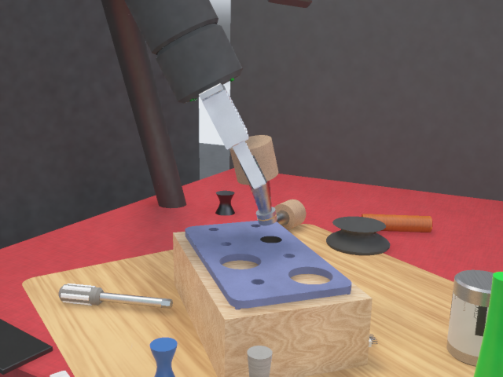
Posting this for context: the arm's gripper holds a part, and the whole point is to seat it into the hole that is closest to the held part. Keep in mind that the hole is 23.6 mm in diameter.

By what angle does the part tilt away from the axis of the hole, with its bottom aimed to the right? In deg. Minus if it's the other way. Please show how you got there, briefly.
Bottom at [267, 221]
50 mm back along its center line: [258, 178]
If it were straight, that would be at [269, 175]
The difference has a component of 10.5 px to the left
At about 0.97 px/mm, that's 10.5 / 0.97 = 10.8 mm
Its top leans asin(10.8 / 50) = 12° that way, so its bottom points to the right
=> 12

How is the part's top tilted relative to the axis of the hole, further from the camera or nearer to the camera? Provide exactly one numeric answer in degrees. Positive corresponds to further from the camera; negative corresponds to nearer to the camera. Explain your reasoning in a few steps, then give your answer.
If it were straight, the part would be seen about 73° from end-on
It's seen about 64° from end-on
Its top leans 73 - 64 = 9° nearer to the camera, so its bottom points further from the camera
=> -9
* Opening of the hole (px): [271, 239]
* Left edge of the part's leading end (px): [258, 222]
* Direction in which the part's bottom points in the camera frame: [0.21, 0.91, 0.37]
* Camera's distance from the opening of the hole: 57.5 cm
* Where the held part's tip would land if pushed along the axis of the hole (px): [267, 240]
